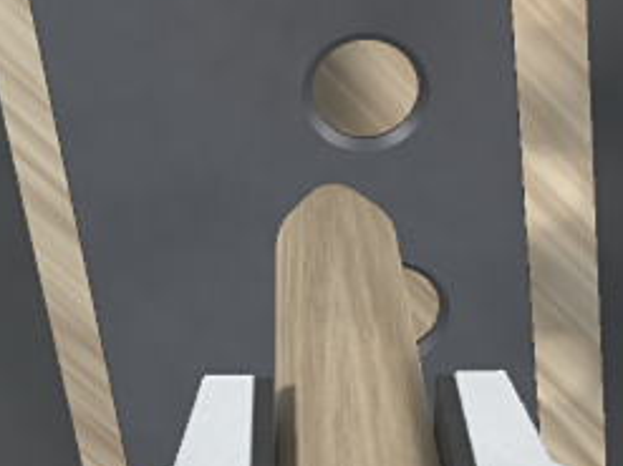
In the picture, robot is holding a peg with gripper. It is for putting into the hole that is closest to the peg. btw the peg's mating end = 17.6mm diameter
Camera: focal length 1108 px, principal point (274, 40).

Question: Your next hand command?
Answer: Move the peg 7.6 mm right and 7.9 mm towards the camera. Then slide it straight in.
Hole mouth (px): (365, 93)
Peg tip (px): (333, 211)
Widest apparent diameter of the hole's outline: 107 px
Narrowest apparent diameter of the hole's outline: 98 px
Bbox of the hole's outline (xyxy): [312, 42, 419, 141]
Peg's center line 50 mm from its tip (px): (353, 428)
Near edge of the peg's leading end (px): (330, 184)
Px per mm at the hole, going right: 5.7
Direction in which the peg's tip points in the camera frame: [0.00, -0.34, 0.94]
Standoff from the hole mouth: 27.7 mm
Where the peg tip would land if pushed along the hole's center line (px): (327, 138)
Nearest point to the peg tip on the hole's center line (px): (377, 159)
